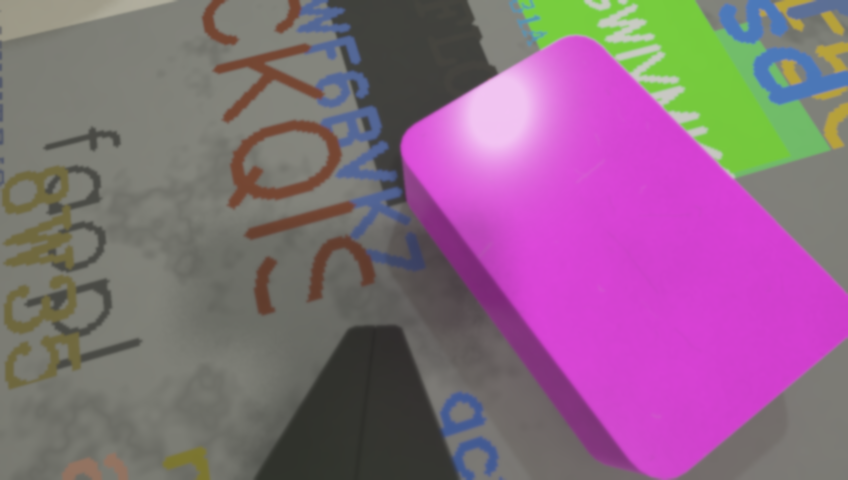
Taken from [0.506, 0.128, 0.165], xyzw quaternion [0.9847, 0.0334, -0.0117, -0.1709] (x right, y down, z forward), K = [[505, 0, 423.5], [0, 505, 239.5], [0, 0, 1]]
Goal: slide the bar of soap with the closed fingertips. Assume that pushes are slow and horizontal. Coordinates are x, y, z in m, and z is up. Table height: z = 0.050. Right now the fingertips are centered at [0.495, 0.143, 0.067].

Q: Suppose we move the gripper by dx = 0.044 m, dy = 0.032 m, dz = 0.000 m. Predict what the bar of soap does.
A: It slides, and turns clockwise by about 15° (seen from above).
